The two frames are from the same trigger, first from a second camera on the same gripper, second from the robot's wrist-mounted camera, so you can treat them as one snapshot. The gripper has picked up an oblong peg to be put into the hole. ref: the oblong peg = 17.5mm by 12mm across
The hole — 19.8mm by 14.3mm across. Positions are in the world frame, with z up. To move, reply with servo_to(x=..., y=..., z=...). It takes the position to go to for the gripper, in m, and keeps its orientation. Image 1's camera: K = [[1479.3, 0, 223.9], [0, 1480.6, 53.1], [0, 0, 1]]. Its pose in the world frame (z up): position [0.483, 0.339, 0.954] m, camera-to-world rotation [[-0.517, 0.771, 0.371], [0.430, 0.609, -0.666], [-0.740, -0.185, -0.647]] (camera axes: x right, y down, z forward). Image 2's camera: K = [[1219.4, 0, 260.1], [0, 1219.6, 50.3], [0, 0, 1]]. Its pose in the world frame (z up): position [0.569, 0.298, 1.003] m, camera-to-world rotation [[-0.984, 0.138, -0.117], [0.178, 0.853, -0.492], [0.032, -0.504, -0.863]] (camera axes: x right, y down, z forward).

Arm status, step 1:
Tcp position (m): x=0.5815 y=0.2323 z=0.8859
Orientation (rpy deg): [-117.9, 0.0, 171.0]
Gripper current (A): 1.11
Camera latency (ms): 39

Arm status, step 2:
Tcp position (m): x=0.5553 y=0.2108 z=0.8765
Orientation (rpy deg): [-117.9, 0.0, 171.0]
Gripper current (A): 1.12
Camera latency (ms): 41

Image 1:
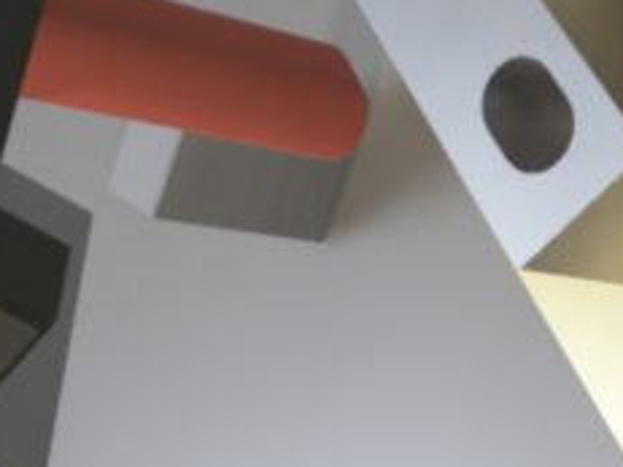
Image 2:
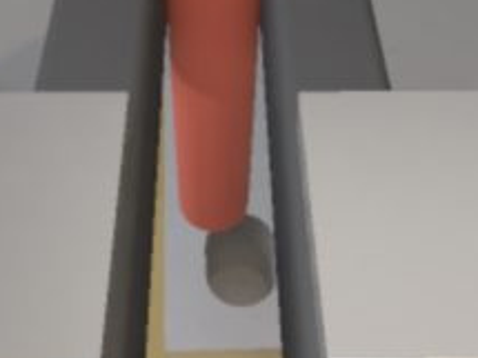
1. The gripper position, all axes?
x=0.5553 y=0.2108 z=0.8765
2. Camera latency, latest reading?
41 ms
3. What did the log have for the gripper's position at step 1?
x=0.5815 y=0.2323 z=0.8859
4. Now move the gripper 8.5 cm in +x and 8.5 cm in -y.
servo_to(x=0.6403, y=0.1258, z=0.8765)
